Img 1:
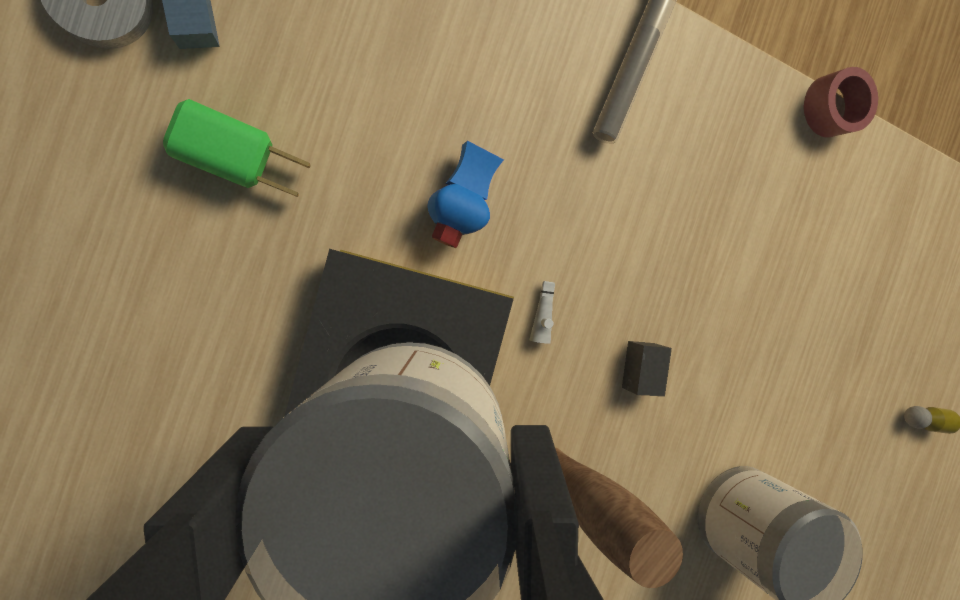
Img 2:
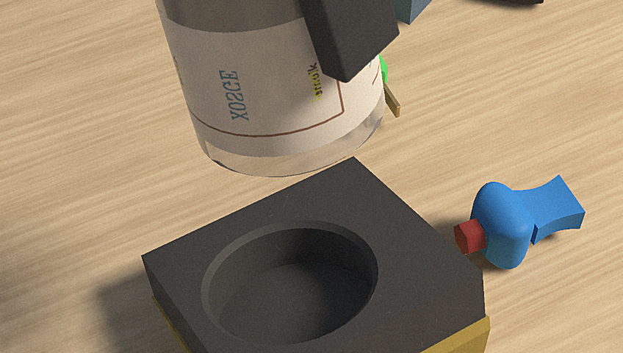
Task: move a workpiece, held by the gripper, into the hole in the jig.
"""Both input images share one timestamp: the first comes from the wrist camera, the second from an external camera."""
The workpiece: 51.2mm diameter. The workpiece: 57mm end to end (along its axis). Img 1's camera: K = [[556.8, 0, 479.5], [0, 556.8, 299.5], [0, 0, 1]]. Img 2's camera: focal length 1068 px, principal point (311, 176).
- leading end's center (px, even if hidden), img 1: (411, 432)
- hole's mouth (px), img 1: (396, 394)
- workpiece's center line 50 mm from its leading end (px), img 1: (381, 512)
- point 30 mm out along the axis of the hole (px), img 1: (382, 409)
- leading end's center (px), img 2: (291, 118)
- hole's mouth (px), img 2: (288, 278)
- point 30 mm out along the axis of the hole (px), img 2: (273, 205)
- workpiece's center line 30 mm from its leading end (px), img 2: (269, 24)
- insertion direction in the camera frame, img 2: [0.14, 0.78, 0.61]
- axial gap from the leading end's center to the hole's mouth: 66.7 mm
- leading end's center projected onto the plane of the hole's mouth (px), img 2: (325, 296)
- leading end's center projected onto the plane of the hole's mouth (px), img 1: (433, 390)

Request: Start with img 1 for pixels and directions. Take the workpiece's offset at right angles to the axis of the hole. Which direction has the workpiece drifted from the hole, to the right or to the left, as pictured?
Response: It has drifted to the right.

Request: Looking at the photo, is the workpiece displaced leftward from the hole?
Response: No

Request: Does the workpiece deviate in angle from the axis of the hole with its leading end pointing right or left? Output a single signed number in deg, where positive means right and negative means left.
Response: -1.0

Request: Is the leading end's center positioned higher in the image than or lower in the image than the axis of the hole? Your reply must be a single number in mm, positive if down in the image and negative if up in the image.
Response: -1.4

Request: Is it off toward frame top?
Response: Yes

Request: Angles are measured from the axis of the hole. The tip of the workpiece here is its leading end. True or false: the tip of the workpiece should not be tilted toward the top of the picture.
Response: True

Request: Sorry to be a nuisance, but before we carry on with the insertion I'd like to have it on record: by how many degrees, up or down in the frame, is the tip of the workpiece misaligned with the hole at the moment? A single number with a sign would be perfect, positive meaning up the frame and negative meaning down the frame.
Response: +3.0°
